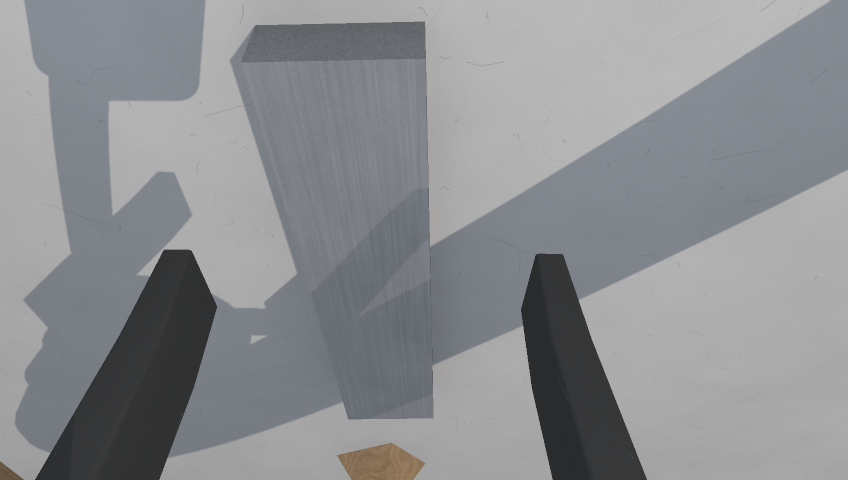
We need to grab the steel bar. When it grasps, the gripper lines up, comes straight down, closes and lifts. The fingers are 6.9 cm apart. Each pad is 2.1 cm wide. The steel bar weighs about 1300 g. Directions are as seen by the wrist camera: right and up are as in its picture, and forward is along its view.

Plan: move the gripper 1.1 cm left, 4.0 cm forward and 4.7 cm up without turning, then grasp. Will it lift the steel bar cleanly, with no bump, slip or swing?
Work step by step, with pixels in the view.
Open fingertips: (220, 105) and (463, 109)
Their height above the table: 0.7 cm
Way in: clear.
The fingers overlap it by 1.1 cm from their tips.
Width at the pads: 4.5 cm
Once gripped, the pads press on it head-on.
Weight: about 1300 g
Center of mass: (373, 286), 8.3 cm horizontally from the middle of where it's gripped
That's more twist than the pads can resist.
Answer: No

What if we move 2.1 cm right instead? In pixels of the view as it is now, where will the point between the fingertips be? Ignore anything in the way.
(466, 282)

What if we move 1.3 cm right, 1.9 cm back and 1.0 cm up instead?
(427, 233)

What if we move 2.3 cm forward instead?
(375, 275)

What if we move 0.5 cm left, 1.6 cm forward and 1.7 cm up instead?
(352, 205)
